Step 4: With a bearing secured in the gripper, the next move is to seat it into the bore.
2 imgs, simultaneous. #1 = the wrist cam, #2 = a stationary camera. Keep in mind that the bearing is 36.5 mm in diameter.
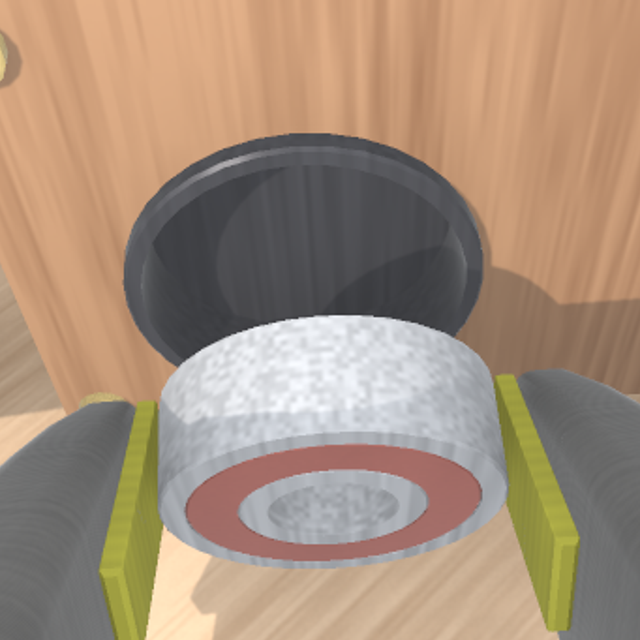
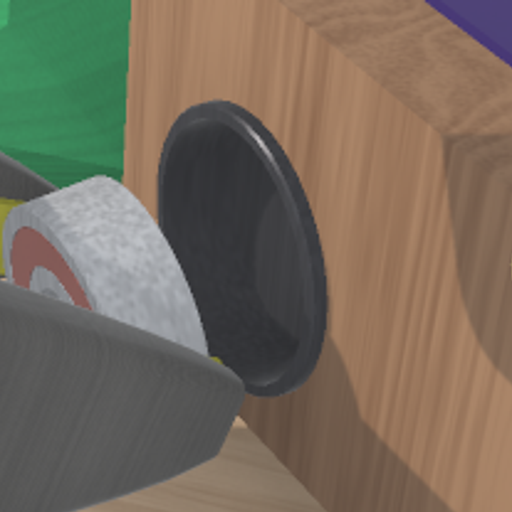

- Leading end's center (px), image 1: x=326, y=409
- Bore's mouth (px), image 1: x=304, y=294
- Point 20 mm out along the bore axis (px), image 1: x=313, y=435
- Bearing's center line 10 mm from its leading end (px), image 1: x=332, y=492
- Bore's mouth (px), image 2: x=229, y=254
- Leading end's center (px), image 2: x=143, y=304
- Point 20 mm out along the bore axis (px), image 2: x=102, y=289
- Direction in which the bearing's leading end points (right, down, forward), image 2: [0.86, -0.40, 0.32]
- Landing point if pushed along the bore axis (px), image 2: x=233, y=279
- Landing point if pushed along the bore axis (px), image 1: x=319, y=311
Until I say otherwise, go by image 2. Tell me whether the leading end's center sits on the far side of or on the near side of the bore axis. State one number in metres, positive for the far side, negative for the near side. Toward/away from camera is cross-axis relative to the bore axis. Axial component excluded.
0.0008
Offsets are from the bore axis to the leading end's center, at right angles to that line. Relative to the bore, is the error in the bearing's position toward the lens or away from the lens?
Away from the lens
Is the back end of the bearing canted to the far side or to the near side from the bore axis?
Far side
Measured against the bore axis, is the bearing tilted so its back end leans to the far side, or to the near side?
Far side
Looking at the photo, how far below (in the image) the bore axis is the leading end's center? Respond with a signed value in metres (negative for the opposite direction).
0.0034
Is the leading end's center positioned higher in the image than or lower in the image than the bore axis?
Lower
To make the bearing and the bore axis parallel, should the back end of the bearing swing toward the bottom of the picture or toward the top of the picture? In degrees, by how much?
6° up
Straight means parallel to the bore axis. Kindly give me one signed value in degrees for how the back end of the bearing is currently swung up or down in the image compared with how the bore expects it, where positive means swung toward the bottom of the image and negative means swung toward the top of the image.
+6°
